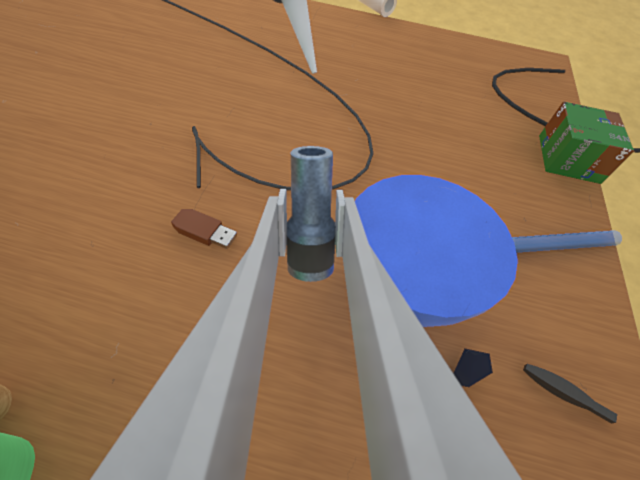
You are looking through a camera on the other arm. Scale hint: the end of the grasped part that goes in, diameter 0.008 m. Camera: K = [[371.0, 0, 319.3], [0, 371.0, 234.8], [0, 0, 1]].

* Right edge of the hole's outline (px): (326, 152)
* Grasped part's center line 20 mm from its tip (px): (296, 7)
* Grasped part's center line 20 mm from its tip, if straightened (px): (315, 0)
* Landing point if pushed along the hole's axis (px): (313, 148)
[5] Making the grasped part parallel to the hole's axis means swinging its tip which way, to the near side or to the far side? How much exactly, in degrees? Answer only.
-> Far side, 15 deg
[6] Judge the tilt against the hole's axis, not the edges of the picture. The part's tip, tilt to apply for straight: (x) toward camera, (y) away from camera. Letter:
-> y
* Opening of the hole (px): (311, 151)
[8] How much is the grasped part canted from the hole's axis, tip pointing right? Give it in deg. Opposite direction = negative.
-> 17
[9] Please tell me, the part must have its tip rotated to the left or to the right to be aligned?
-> To the left.
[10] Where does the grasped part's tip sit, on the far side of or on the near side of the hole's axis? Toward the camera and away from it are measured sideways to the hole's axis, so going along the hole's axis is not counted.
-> Far side
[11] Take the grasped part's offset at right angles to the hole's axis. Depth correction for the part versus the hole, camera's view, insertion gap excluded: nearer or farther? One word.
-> nearer
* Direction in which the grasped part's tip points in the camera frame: [0.28, 0.93, 0.24]
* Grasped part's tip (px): (314, 72)
